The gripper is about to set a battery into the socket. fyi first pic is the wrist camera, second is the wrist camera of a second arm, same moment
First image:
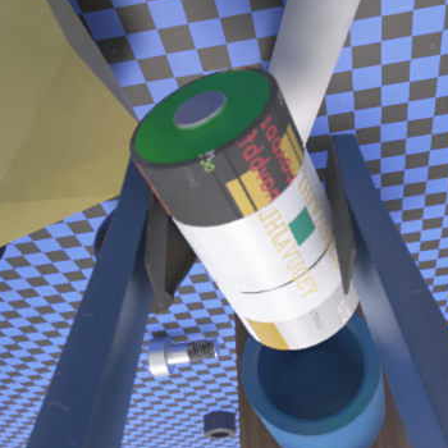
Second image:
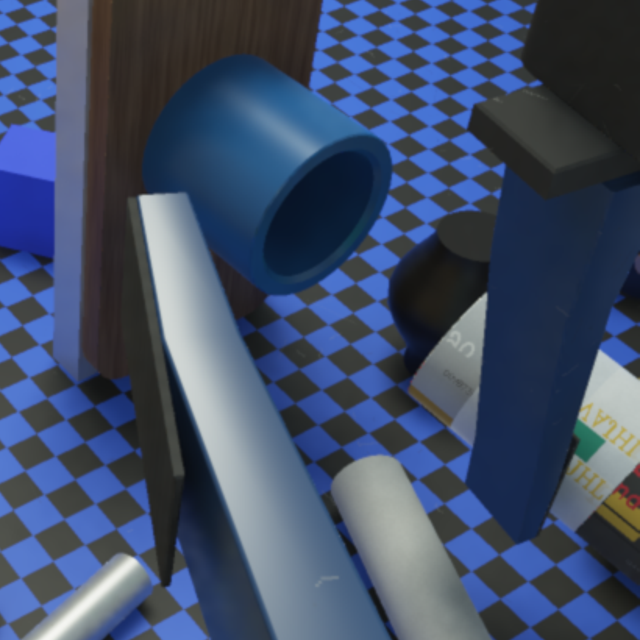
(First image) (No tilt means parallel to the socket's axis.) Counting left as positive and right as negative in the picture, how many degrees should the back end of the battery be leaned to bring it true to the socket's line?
-7°

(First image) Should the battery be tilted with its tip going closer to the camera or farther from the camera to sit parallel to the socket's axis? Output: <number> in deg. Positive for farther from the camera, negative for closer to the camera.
14

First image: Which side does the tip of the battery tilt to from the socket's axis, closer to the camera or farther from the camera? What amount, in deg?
Closer, 14°
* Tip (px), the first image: [300, 295]
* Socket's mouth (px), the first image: [309, 361]
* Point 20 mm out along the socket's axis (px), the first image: [300, 337]
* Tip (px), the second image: [457, 336]
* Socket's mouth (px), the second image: [323, 218]
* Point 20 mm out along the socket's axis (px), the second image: [382, 262]
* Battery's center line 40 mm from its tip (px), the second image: [609, 458]
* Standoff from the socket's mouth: 47.3 mm
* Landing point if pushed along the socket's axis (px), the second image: [310, 224]
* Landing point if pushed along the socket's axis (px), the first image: [321, 359]

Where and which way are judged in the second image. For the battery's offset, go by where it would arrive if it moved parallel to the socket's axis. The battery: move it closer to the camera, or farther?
Farther

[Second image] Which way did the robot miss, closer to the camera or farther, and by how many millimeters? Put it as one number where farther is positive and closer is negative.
-2.8 mm
